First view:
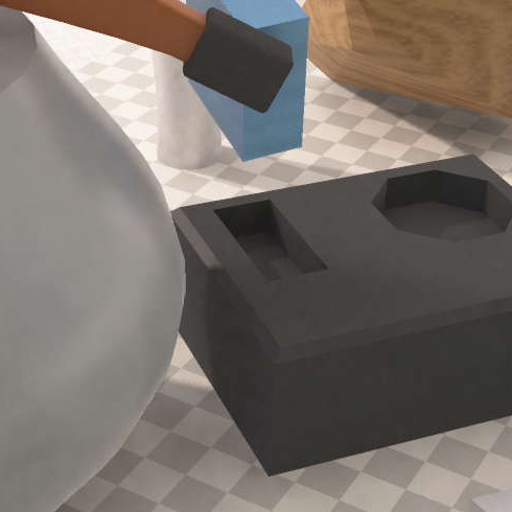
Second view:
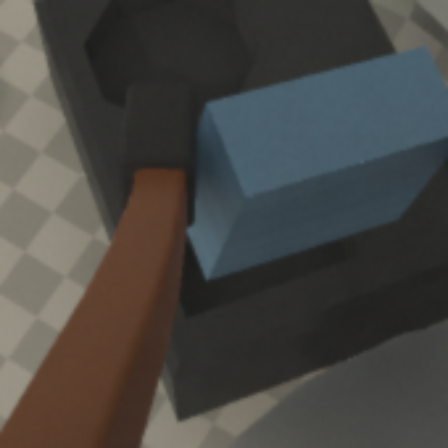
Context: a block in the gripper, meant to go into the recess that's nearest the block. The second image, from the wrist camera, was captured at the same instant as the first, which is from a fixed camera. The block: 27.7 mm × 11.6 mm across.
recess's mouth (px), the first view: [268, 238]
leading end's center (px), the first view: [243, 113]
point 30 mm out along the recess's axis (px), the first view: [275, 100]
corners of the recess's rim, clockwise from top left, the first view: [212, 209], [269, 199], [328, 268], [267, 281]
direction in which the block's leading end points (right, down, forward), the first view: [0.02, 0.68, 0.73]
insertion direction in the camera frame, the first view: [0.00, 0.79, 0.61]
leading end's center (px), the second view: [288, 209]
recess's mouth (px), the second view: [259, 250]
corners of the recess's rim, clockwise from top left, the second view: [157, 244], [328, 185], [360, 254], [186, 318]
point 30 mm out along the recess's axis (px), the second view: [267, 163]
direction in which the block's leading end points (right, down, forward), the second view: [-0.18, 0.45, 0.87]
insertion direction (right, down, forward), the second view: [-0.02, 0.48, 0.88]
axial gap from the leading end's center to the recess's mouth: 0.0287 m
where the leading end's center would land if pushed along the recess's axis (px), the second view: [277, 287]
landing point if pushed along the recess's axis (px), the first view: [238, 244]
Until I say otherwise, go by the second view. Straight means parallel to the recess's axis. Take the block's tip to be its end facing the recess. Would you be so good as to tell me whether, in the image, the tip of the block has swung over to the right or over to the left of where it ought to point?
It has swung 9° over to the left.
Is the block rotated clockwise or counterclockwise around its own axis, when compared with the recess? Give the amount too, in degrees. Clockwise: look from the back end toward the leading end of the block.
0 degrees
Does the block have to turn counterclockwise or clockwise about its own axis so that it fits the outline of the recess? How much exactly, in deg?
0 degrees
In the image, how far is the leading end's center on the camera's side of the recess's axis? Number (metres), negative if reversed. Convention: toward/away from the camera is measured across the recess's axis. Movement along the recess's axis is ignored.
0.0058
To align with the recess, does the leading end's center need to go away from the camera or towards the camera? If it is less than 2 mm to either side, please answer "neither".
away
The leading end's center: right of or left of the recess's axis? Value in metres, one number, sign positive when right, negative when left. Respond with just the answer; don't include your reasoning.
0.0035
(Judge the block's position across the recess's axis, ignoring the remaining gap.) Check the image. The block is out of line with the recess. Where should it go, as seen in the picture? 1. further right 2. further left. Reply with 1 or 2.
2
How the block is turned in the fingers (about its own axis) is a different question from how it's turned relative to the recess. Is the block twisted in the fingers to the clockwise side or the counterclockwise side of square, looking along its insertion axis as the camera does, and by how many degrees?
the counterclockwise side, 22 degrees
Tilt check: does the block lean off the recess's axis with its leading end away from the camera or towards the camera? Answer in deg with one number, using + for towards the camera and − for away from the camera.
0
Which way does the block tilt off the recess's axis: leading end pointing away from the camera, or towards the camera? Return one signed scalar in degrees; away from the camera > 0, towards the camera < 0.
0
